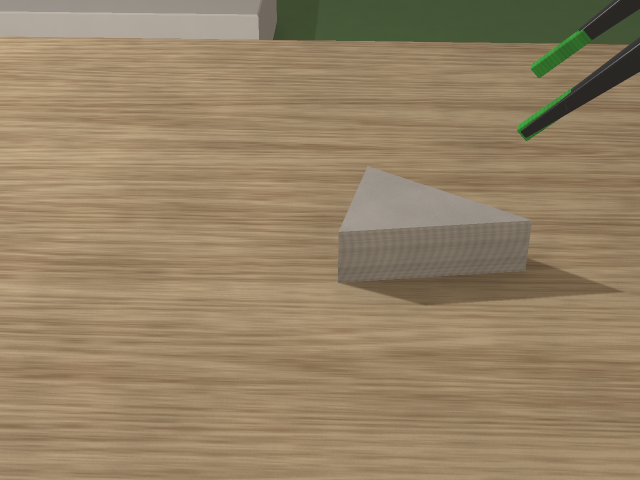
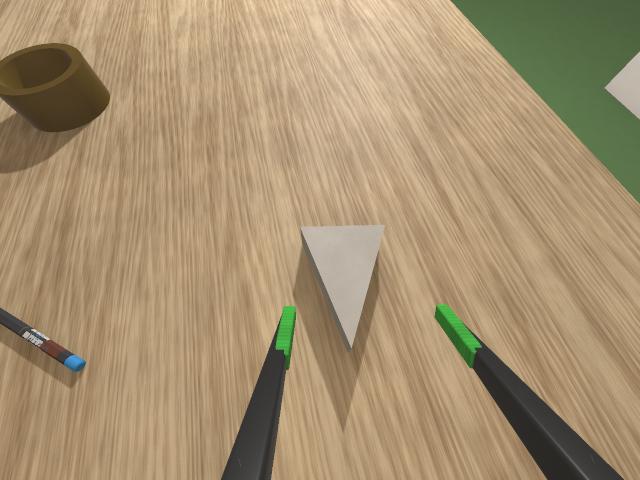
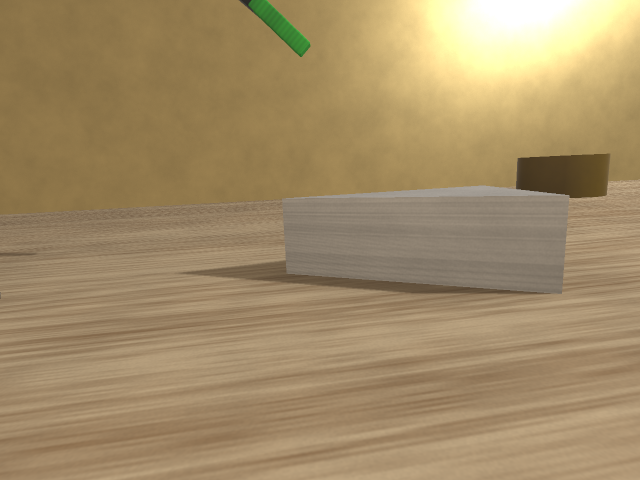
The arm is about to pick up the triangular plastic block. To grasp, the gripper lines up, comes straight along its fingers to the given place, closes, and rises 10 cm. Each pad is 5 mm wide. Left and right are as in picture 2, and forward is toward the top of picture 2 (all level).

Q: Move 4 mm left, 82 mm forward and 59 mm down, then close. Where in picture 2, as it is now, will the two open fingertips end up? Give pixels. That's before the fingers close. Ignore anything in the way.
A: [301, 226] and [383, 225]

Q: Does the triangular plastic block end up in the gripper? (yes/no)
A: no
